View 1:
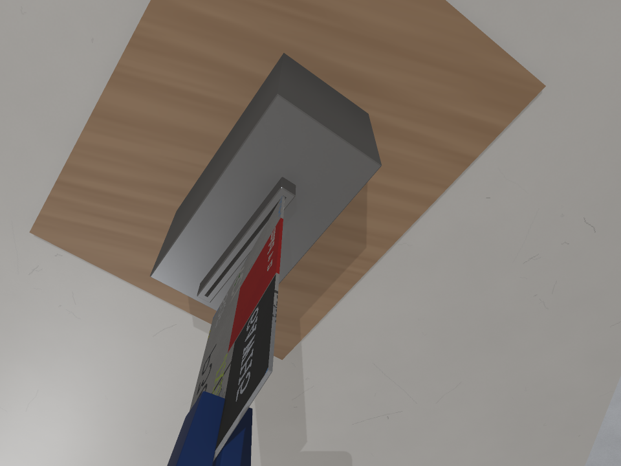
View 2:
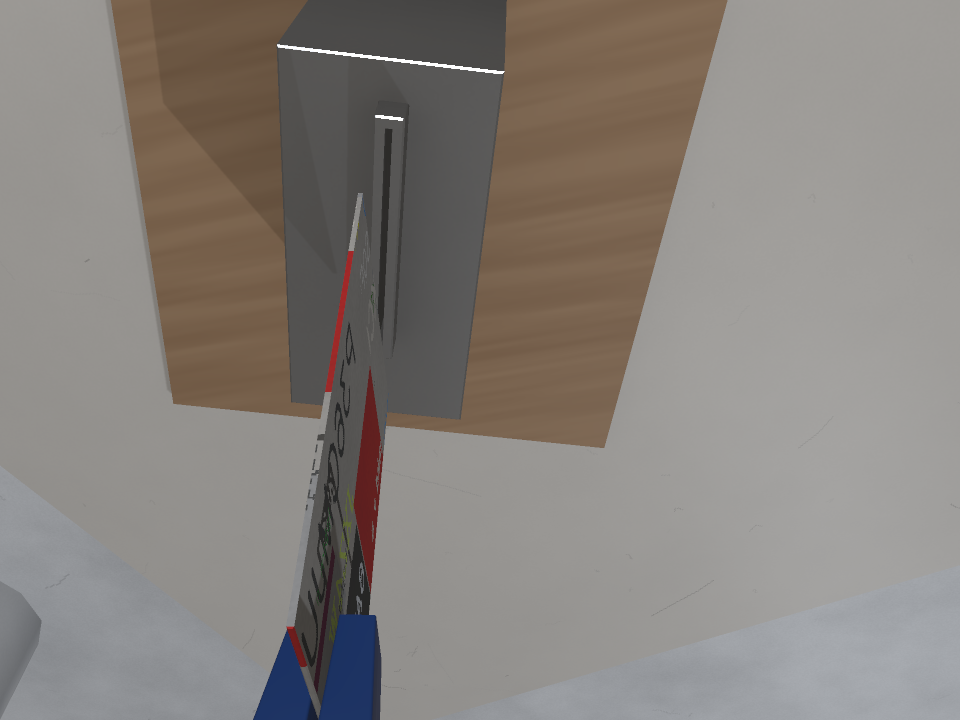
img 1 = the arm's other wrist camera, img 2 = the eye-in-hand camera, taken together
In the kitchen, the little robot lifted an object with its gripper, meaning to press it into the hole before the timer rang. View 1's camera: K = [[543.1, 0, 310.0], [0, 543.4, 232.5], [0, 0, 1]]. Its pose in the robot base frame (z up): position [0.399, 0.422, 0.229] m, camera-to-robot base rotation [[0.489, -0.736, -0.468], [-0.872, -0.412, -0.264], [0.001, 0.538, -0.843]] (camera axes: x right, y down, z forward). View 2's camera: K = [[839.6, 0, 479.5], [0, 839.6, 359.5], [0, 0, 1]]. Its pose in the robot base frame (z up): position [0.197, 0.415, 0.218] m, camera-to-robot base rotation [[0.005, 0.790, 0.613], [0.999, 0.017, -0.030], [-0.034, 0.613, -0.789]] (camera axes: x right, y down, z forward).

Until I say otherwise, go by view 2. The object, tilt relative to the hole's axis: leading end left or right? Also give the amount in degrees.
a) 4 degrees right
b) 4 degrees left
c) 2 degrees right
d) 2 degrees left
b
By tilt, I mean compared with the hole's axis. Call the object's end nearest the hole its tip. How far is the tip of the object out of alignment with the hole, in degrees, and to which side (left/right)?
4 degrees, left
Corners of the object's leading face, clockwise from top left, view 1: (280,198), (282,199), (217,315), (214,314)
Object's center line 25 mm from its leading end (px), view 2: (364,393)
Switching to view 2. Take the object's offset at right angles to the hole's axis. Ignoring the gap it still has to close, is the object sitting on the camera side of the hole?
No
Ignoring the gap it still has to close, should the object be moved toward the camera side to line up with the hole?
Yes
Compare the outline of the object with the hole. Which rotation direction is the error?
Counterclockwise
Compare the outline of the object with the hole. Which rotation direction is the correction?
Clockwise
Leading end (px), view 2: (375,305)
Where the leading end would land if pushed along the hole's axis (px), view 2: (383,271)
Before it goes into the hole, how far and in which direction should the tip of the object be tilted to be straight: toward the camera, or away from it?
5° away from the camera
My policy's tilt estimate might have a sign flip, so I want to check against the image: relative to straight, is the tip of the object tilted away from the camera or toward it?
The tip is tilted toward the camera.
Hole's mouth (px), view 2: (383,250)
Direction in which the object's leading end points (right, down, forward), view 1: [-0.02, -0.43, 0.90]
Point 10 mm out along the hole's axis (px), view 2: (377,275)
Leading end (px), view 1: (247,260)
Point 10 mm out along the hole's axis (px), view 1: (240,265)
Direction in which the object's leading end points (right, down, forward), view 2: [-0.01, -0.70, 0.72]
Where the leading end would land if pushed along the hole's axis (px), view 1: (250,239)
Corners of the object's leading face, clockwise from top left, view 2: (358,199), (363,198), (388,391), (384,391)
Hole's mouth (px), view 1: (243,249)
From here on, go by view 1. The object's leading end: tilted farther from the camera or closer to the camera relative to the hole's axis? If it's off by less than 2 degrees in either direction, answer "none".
Farther
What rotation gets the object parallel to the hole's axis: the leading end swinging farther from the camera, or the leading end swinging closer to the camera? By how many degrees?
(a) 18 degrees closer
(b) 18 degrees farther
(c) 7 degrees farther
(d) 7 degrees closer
d
